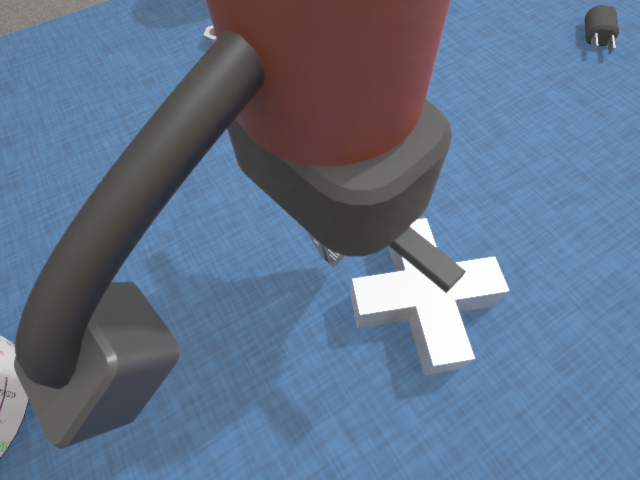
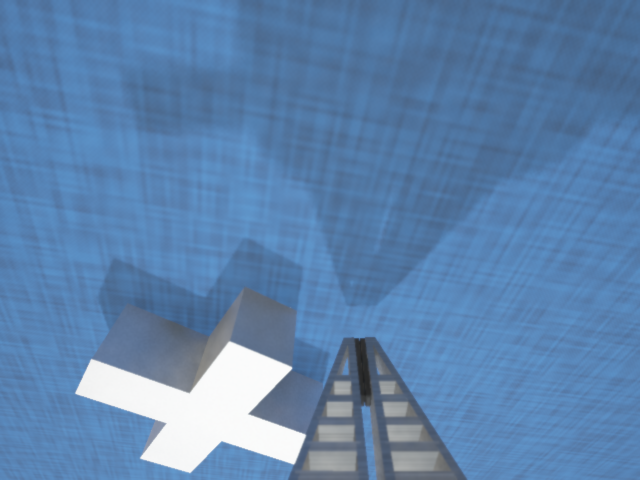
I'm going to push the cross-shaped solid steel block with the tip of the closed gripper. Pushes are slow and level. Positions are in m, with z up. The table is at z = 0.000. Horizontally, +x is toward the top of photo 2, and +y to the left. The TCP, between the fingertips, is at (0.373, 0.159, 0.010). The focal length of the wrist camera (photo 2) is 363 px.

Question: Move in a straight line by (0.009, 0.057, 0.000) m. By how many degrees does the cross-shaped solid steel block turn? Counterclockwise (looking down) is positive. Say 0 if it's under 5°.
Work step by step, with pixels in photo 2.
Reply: The push goes from (359, 342) to (180, 322).
In photo 2, it goes mostly left.
The center of mass is at (215, 387).
The push's line passes above the center of mass.
Pushing left, above the center of mass, turns it counterclockwise.
Answer: 47
